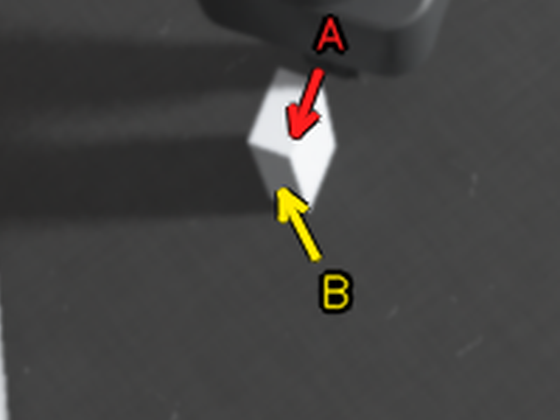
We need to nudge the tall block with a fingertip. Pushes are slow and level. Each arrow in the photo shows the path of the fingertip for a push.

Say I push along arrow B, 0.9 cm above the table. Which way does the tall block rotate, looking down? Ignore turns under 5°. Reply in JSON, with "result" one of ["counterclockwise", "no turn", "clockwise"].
{"result": "clockwise"}
